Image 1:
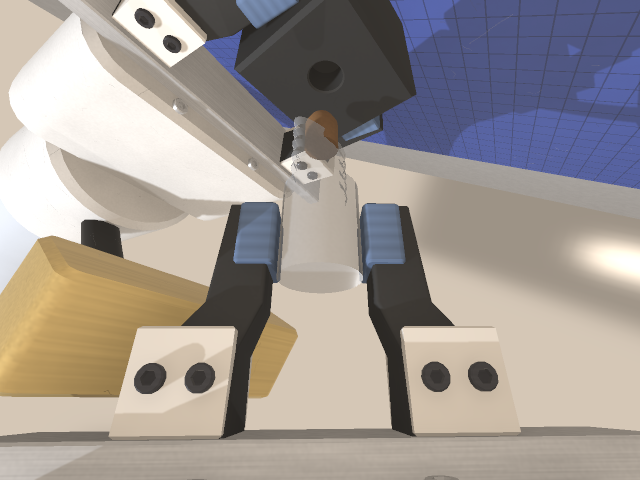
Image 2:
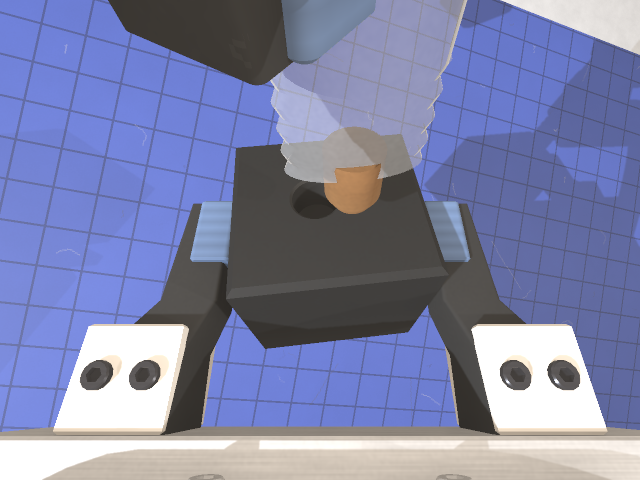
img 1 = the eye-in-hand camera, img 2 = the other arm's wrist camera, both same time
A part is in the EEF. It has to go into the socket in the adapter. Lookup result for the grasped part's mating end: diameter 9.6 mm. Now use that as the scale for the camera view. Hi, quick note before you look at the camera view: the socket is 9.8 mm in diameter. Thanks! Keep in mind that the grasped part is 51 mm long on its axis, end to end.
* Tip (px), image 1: (321, 119)
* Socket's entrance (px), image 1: (325, 77)
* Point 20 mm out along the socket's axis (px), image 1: (325, 128)
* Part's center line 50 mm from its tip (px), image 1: (319, 275)
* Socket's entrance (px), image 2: (315, 197)
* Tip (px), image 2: (351, 198)
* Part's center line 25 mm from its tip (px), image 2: (359, 61)
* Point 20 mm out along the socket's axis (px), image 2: (309, 117)
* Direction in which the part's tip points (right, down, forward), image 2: [0.02, 0.55, 0.84]
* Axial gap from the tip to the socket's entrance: 0.007 m
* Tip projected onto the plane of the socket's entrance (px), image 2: (350, 220)
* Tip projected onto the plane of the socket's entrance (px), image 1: (321, 103)
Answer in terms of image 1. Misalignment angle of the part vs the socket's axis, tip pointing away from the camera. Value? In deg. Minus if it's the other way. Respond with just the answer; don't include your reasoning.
+1
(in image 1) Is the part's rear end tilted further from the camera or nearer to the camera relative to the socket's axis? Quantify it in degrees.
Nearer, 1°
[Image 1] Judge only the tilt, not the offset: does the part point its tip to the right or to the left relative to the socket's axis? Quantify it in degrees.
0°
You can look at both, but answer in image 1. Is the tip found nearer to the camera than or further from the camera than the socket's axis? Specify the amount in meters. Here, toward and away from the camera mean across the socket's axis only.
Further, 0.009 m
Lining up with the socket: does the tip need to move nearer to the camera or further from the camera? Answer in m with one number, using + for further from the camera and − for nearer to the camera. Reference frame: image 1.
-0.009
